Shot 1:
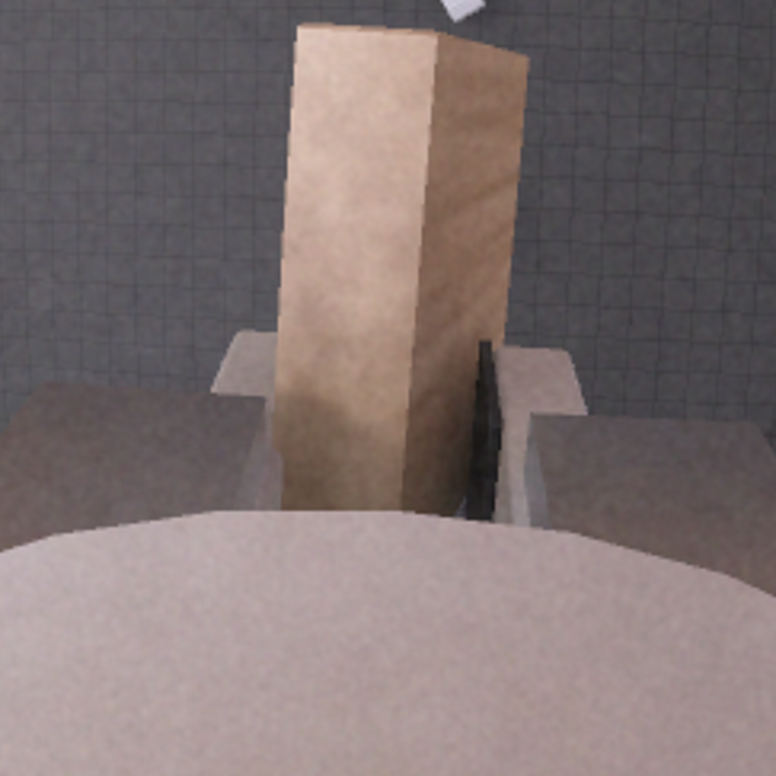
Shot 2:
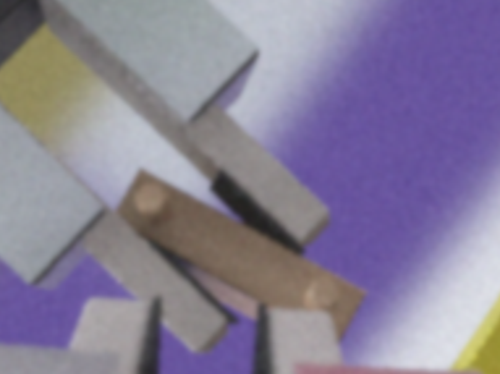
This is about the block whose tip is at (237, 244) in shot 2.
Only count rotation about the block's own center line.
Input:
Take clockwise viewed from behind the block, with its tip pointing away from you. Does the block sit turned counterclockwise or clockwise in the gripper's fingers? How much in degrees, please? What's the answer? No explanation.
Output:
Clockwise, 14°
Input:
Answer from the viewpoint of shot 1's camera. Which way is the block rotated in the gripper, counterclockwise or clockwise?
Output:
Clockwise
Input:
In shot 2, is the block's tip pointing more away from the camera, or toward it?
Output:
Toward
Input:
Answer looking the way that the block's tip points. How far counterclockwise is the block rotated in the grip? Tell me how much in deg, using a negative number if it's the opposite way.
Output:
-14
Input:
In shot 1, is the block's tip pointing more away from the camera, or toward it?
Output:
Away
